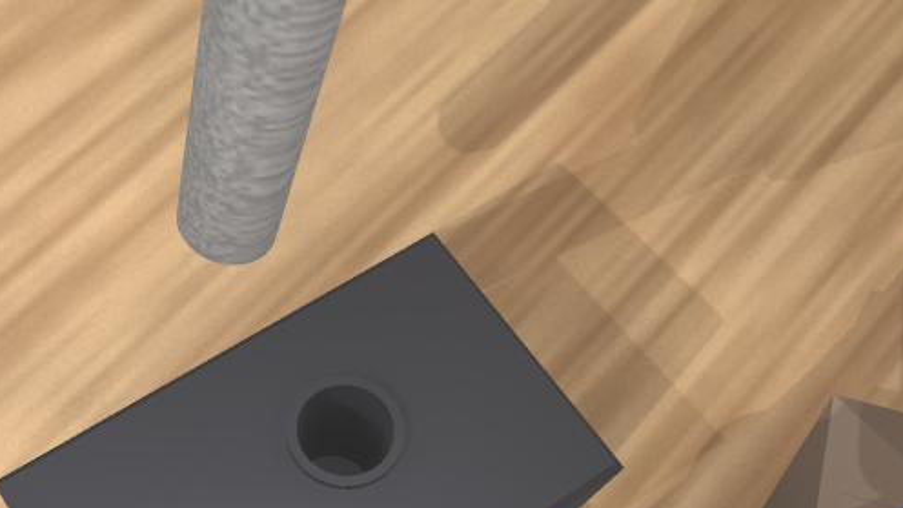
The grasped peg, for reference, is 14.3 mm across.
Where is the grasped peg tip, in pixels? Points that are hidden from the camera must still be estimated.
(225, 230)
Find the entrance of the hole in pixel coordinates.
(345, 429)
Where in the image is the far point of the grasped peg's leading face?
(227, 201)
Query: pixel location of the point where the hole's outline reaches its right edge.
(394, 431)
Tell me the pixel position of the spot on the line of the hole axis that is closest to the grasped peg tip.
(352, 396)
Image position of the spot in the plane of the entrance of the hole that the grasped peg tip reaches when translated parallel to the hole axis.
(229, 274)
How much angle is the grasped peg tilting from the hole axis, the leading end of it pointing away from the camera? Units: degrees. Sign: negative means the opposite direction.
-3
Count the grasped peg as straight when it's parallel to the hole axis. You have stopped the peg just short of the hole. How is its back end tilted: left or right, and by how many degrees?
Right, 10°
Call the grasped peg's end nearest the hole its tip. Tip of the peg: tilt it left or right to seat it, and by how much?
Right by 10°
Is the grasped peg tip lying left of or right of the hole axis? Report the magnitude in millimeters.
left, 18 mm
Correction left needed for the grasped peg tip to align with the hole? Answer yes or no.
no
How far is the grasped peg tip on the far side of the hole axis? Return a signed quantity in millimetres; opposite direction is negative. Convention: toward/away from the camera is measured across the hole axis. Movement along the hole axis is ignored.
25
